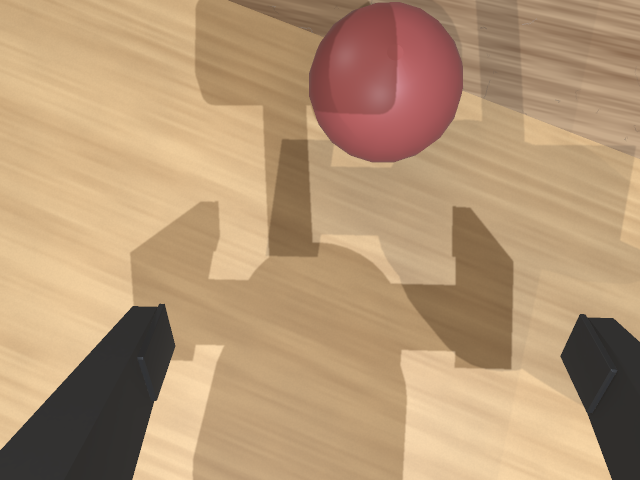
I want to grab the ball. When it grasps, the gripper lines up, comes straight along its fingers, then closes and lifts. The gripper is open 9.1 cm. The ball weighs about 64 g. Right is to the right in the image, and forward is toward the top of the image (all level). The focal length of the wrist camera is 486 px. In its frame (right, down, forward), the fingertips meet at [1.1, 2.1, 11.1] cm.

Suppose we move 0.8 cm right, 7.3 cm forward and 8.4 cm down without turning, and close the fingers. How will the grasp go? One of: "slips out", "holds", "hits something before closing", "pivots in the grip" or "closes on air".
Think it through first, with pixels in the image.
Open fingertips: [258, 123] and [480, 127]
Their height above the table: 1.8 cm
Way in: clear.
The fingers overlap it by 2.8 cm from their tips.
Width at the pads: 5.4 cm
Once gripped, the pads press on it about 20° from head-on.
Weight: about 64 g
Center of mass: [384, 85]
The pads can hold that.
Answer: holds

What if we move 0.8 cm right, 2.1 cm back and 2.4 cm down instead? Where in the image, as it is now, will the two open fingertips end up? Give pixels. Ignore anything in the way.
[225, 390] and [556, 399]

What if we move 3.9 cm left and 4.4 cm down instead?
[93, 308] and [377, 315]

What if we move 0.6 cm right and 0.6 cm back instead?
[196, 349] and [596, 359]

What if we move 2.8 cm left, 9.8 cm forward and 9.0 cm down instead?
[177, 67] and [391, 71]
